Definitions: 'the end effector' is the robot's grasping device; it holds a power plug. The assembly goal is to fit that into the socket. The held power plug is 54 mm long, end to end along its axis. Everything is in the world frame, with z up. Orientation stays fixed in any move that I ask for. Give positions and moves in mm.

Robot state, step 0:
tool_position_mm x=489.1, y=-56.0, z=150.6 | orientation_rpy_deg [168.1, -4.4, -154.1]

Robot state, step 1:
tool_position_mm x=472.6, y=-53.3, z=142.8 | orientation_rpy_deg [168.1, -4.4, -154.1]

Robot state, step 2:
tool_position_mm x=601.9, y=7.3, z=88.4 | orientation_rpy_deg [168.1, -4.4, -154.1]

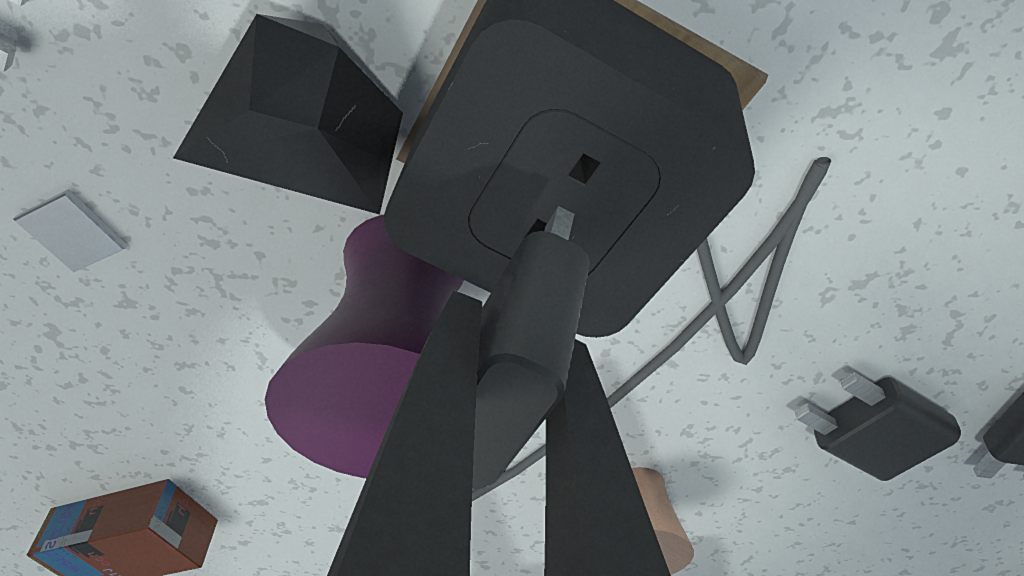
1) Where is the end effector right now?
x=601.9, y=7.3, z=88.4
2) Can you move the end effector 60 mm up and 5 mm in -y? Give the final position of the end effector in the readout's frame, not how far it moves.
x=601.9, y=2.3, z=148.4
